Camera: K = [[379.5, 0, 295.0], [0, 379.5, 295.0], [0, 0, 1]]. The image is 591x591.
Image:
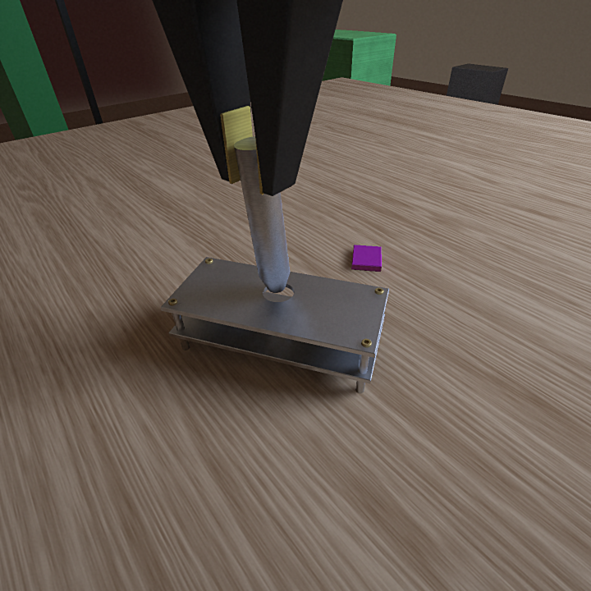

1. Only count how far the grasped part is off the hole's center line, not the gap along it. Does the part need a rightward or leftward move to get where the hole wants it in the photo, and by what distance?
Rightward, 1.0 mm
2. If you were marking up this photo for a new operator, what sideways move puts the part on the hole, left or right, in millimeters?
Right, 1.0 mm
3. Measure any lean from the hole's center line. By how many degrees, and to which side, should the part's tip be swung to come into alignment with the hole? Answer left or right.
4 degrees, left
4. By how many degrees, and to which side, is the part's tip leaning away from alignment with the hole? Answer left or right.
4 degrees, right
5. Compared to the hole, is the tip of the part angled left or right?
Right.
